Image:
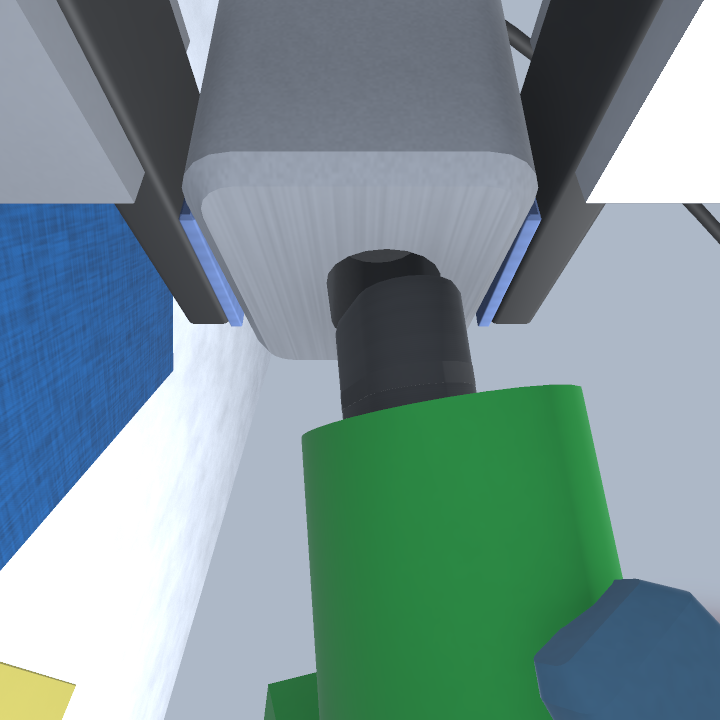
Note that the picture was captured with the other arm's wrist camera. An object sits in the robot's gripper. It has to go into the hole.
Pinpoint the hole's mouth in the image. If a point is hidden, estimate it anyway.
[381, 303]

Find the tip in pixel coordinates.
[391, 309]

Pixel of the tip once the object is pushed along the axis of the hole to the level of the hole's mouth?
[391, 297]

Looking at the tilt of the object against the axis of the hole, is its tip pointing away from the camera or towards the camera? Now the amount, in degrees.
towards, 9°

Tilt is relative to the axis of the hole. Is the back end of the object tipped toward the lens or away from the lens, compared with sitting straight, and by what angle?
Away from the lens, 9°

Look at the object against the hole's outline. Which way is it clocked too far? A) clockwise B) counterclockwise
A

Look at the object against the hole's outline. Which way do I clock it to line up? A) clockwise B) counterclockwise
B

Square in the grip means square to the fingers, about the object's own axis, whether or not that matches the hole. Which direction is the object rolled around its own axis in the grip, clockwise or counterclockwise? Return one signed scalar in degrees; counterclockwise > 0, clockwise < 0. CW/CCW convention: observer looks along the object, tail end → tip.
2

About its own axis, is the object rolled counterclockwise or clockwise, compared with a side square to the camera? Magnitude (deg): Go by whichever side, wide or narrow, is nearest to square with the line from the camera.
clockwise, 23°

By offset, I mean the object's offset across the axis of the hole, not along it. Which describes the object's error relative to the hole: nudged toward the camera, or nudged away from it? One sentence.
It's nudged toward the camera.

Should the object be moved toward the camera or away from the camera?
away from the camera

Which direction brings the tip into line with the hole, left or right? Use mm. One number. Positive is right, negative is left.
-1.5

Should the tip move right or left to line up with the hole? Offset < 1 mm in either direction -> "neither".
left
